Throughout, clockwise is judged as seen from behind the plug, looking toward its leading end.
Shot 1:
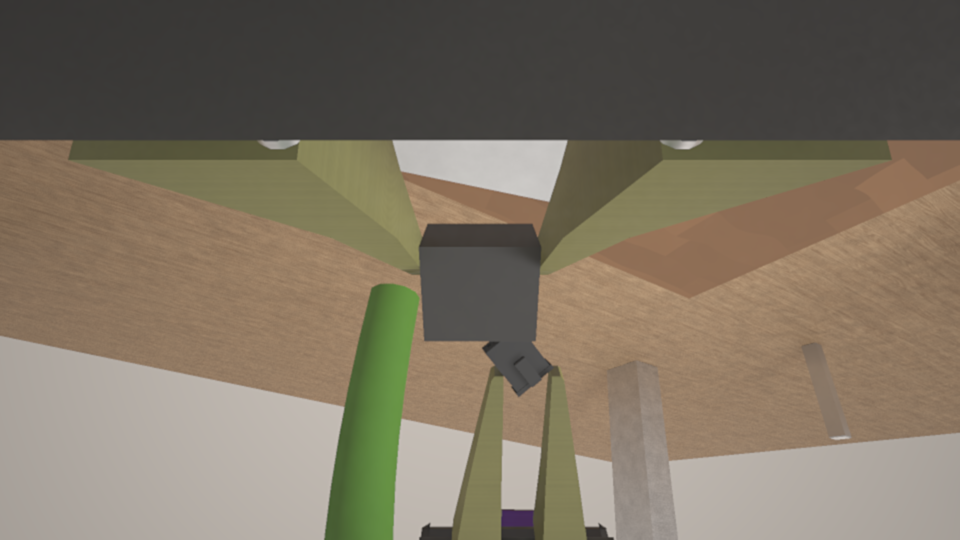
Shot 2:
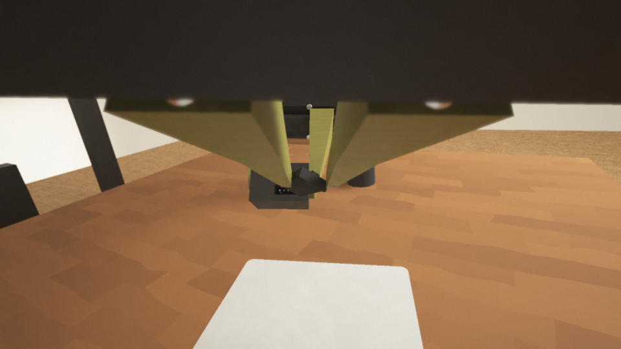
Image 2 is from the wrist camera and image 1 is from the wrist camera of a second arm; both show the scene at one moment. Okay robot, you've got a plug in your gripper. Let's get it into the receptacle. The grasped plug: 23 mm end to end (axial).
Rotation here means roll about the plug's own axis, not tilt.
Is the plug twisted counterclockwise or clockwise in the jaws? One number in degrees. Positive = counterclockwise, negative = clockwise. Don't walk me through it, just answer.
-20
